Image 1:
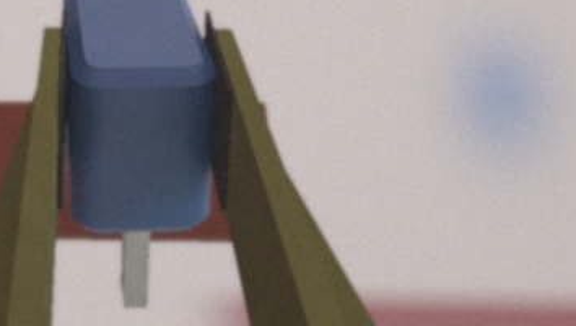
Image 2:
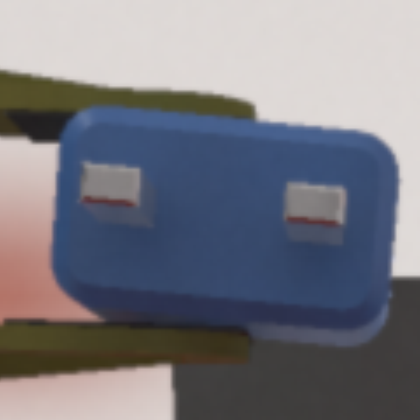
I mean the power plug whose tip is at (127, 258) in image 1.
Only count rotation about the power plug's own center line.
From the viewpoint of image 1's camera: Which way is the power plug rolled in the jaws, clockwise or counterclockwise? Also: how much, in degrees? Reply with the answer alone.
counterclockwise, 4°
